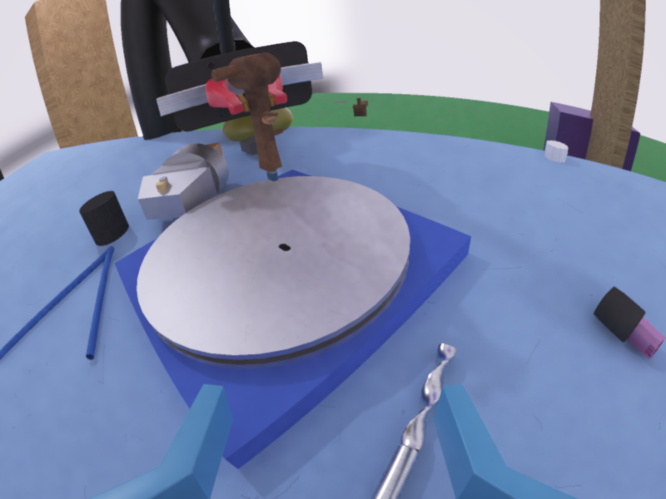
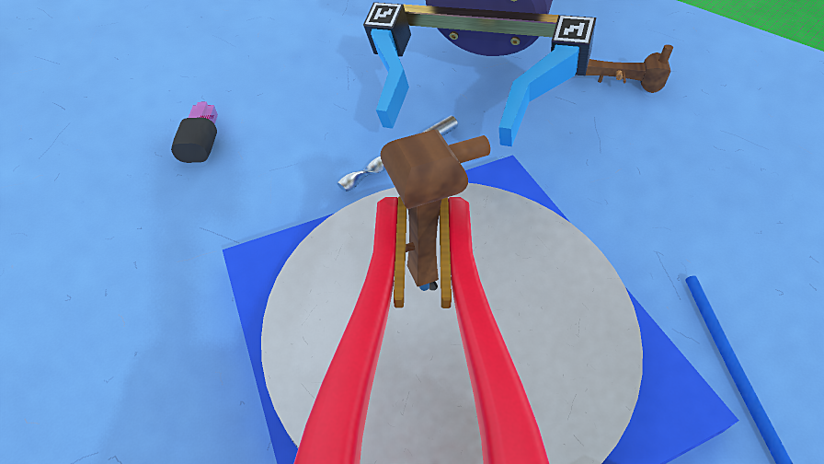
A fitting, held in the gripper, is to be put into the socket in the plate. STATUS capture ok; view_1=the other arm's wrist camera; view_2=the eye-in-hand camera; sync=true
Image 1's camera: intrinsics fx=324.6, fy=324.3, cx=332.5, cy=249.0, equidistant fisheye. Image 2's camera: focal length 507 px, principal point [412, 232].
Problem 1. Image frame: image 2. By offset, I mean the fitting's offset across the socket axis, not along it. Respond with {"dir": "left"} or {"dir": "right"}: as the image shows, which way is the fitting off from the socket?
{"dir": "left"}
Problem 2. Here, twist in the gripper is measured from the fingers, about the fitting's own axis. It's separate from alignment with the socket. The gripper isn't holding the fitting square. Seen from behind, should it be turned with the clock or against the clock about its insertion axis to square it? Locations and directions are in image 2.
It should be turned with the clock.
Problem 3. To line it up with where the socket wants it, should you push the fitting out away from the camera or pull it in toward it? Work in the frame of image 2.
Push out
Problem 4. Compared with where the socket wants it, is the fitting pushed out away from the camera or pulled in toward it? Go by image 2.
Pulled in
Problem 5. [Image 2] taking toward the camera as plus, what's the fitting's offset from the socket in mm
+17.2 mm
